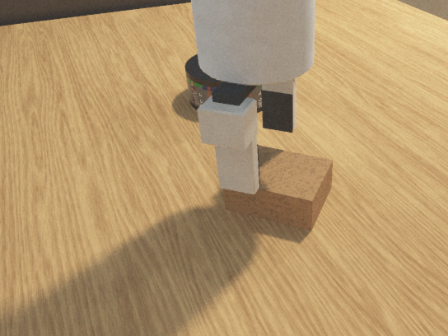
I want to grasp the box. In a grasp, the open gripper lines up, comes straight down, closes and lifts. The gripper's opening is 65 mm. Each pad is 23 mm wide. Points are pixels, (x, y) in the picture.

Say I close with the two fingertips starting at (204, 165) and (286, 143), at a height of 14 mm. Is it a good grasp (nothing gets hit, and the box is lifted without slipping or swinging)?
No
